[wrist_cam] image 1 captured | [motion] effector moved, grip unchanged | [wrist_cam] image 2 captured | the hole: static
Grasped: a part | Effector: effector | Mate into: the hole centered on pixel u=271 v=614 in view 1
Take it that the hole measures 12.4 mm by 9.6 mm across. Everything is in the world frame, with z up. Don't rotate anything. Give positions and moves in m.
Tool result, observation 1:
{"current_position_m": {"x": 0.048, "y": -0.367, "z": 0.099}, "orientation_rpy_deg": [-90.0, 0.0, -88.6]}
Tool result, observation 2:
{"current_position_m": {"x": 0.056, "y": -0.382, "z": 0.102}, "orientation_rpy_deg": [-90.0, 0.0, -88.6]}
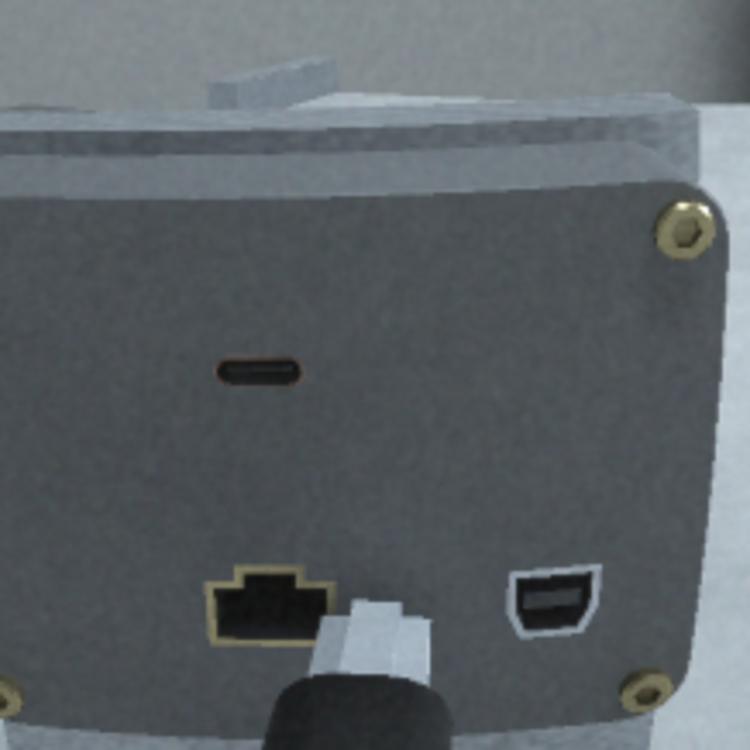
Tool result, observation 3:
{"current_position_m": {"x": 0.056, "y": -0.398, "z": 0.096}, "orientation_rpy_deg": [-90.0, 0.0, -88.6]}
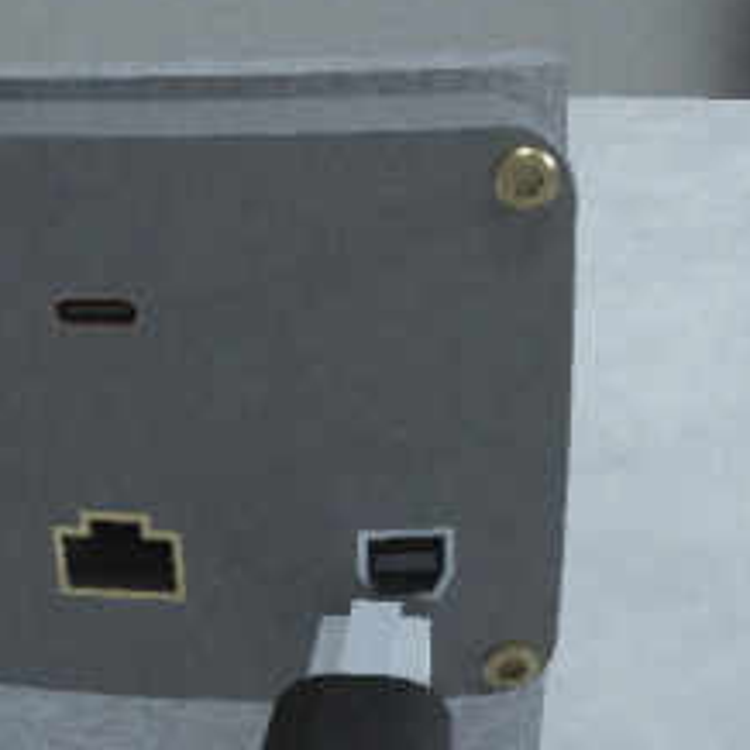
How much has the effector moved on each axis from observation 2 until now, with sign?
{"x": 0.000, "y": -0.016, "z": -0.006}
